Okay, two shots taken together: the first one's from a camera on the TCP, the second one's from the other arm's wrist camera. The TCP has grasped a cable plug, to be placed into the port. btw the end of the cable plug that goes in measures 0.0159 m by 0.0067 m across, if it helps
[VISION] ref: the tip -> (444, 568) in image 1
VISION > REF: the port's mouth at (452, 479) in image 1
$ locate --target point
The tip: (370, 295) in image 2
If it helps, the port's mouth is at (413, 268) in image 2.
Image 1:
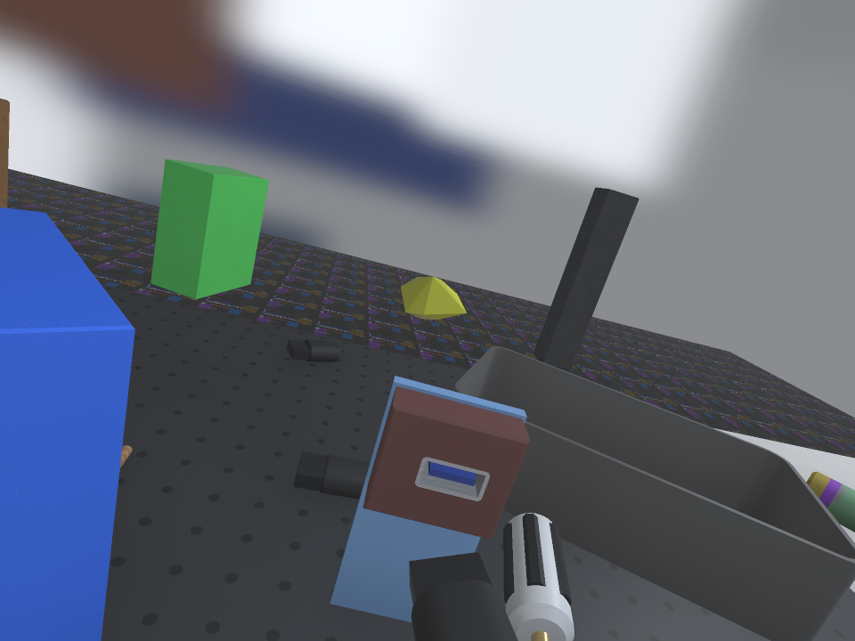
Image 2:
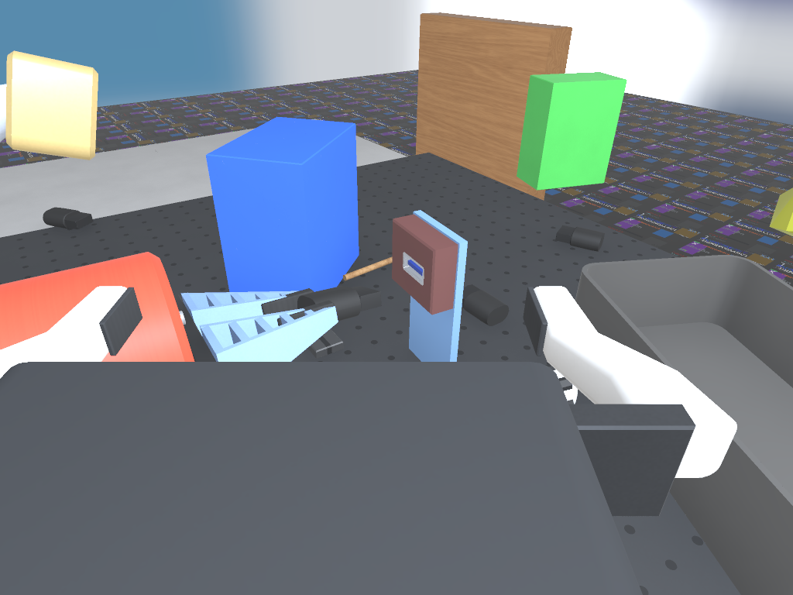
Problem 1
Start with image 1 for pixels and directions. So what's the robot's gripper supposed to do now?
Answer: Swing the cable plug's rear end 11° left and 4° away from the camera, pivoting on its tip. Turn it 16° clockwise, as seen from its rear end. Move the cable plug 3.0 mm right and 8.0 mm towards the camera. Then push it straight in.
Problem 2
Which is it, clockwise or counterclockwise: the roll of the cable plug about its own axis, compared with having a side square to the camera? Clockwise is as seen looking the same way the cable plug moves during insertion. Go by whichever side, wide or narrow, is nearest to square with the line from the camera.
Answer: clockwise
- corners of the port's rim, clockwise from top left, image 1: (426, 460), (486, 475), (477, 497), (418, 483)
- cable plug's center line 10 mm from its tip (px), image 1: (454, 602)
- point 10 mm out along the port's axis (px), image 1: (453, 504)
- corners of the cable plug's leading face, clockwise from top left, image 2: (359, 285), (380, 291), (381, 306), (360, 299)
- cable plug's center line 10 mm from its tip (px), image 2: (352, 300)
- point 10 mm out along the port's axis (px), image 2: (394, 273)
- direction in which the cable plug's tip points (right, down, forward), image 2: [0.78, -0.20, 0.59]
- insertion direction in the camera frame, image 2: [0.87, -0.25, 0.42]
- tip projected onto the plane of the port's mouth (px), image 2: (412, 284)
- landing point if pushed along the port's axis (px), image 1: (442, 505)
